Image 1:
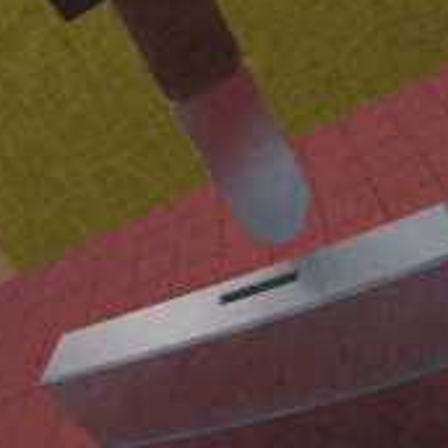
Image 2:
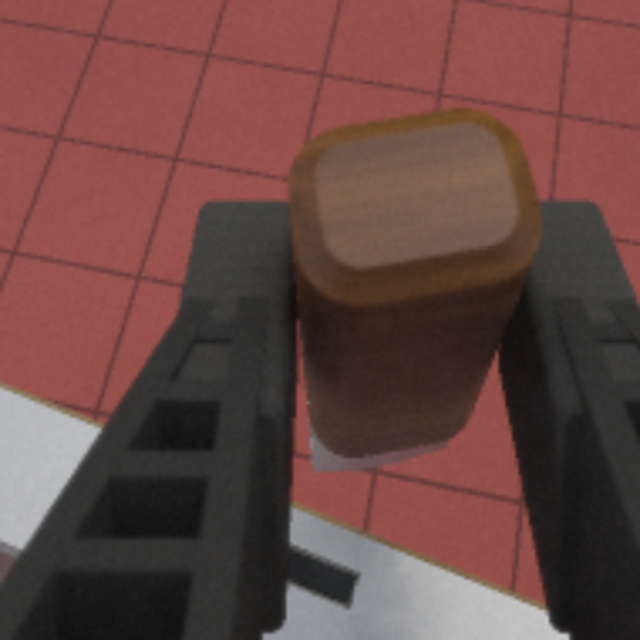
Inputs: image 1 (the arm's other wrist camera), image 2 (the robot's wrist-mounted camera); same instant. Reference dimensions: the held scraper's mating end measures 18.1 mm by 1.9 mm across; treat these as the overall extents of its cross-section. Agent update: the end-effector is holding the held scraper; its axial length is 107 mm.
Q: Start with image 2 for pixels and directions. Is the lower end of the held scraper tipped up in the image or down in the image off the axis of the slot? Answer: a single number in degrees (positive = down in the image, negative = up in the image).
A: -7.0
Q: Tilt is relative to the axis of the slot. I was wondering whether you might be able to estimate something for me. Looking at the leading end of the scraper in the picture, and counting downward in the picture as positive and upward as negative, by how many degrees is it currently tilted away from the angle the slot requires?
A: -7.0°
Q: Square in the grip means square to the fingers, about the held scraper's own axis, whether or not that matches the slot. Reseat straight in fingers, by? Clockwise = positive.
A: +9.7°
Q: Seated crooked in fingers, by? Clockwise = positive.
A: -9.7°
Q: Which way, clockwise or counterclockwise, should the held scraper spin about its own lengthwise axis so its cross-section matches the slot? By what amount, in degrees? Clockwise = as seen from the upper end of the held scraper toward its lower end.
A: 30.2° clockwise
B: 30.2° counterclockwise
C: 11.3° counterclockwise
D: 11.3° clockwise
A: A
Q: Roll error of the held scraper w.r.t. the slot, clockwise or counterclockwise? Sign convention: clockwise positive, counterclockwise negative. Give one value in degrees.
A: -30.2
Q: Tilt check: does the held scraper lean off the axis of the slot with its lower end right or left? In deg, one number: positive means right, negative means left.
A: -0.6
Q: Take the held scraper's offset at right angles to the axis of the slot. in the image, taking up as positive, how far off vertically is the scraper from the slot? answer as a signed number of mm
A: +12 mm
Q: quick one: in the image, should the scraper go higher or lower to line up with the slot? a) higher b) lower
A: b
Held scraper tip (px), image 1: (291, 235)
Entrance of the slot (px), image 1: (257, 287)
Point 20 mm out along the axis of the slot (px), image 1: (214, 220)
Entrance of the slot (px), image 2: (282, 560)
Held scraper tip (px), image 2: (377, 463)
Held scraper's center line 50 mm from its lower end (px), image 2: (389, 378)
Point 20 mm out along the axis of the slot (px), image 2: (276, 518)
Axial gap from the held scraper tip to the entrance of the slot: 0 mm
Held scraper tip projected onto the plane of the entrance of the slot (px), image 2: (377, 463)
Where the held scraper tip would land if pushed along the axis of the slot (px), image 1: (291, 236)
